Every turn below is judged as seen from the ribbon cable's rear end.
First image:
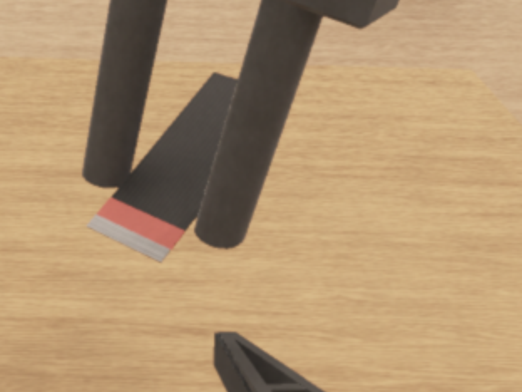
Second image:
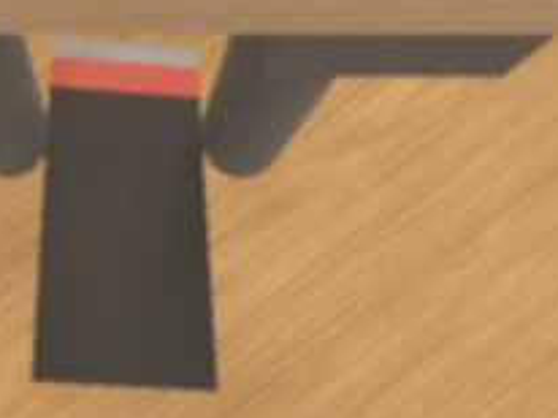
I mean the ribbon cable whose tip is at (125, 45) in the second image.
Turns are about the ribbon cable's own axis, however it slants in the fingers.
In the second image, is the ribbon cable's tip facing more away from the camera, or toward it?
away

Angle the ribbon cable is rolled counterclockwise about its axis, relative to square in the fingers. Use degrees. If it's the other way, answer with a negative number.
-7

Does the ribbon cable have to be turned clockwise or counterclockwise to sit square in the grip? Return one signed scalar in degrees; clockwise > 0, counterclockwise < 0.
-7
